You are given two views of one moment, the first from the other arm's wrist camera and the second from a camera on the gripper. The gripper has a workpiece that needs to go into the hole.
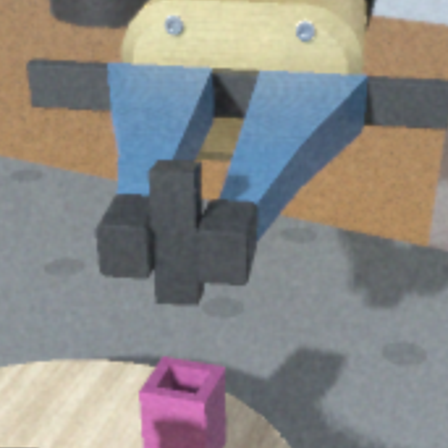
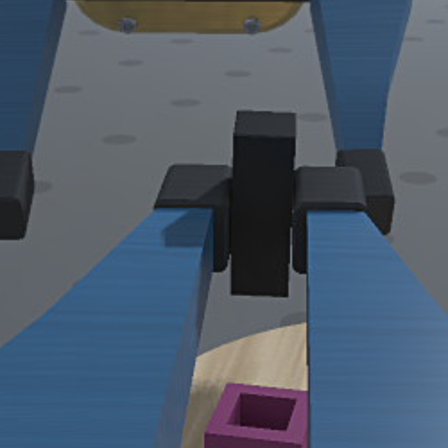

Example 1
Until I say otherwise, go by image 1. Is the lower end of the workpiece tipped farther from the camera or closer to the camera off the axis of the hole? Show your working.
Lower end at (180, 297)
20 mm back along its center line: (176, 194)
If it were straight, that would be at (177, 199)
The difference has a component of 6.0 px farther from the camera
At about 2.18 px/mm, that's 6.0 / 2.18 = 2.8 mm
Its top leans asin(2.8 / 20) = 8° that way, so its lower end points closer to the camera
Answer: closer

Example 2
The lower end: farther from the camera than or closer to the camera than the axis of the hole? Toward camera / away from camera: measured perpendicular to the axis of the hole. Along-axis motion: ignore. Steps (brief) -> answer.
Image 1: lower end at (180, 297), hole at (183, 379)
Image 2: lower end at (260, 281), hole at (262, 411)
Let g be the gap along the axis, d the offset away from image 1's camera, and s the offset to the right in image 1
s ≈ 0.1 mm
In image 1 it looks 15.8 mm out along the axis: 0.84 g + 0.55 d = 15.8
In image 2 it looks 18.4 mm out along the axis: 0.85 g - 0.53 d - 0.08 s = 18.4
Solving: g = 20.3 mm, d = -2.2 mm
Answer: closer

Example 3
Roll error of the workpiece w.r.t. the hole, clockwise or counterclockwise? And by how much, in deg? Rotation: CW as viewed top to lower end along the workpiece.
10° counterclockwise

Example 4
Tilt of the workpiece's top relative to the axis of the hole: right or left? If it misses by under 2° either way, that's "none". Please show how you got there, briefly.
Lower end at (180, 297)
20 mm back along its center line: (176, 194)
If it were straight, that would be at (177, 199)
The difference has a component of 0.6 px left
At about 5.49 px/mm, that's 0.6 / 5.49 = 0.1 mm
Its top leans asin(0.1 / 20) = 0° that way
Answer: none
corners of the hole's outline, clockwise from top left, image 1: (170, 364), (210, 371), (196, 394), (155, 386)
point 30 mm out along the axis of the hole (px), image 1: (178, 246)
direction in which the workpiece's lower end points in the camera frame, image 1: [0.00, 0.86, 0.51]
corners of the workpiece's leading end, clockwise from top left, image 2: (233, 265), (289, 267), (288, 298), (229, 296)
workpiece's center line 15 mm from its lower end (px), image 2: (263, 190)
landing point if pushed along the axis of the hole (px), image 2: (259, 403)
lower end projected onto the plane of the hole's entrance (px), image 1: (183, 384)

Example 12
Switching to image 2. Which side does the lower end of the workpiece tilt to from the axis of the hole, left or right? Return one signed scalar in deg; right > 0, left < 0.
-1

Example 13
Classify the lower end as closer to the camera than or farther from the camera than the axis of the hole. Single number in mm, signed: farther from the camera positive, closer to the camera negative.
2.2

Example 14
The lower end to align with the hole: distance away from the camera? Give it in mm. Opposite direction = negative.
-2.2
